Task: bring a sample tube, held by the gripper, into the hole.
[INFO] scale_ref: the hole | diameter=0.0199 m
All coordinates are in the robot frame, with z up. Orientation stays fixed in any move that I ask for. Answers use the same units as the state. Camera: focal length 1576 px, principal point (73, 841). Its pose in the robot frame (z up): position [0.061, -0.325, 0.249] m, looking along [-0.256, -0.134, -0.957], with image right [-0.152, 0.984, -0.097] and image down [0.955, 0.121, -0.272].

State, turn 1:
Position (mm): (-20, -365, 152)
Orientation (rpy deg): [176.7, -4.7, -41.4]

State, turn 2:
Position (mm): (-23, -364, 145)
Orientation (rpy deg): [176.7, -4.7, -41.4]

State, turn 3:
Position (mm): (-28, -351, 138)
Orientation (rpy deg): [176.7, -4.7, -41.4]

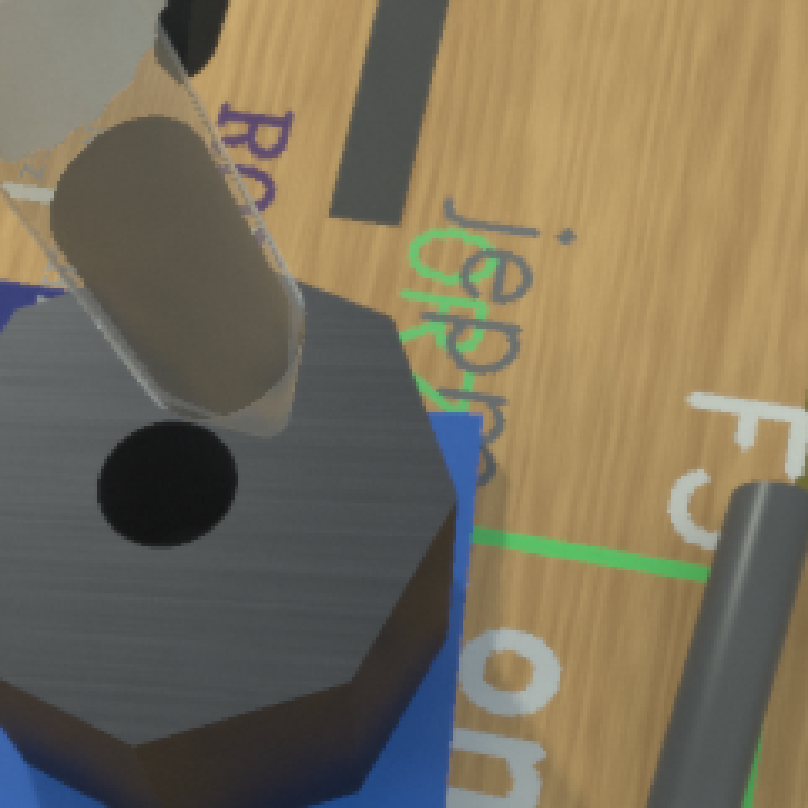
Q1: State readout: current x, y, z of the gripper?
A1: (-28, -351, 138)

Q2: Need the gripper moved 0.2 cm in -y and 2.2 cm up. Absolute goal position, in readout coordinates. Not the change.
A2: (-28, -353, 160)

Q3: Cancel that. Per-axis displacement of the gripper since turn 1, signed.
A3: (-8, 14, -14)

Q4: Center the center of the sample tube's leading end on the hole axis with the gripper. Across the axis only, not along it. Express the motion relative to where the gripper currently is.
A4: (-13, -19, -2)
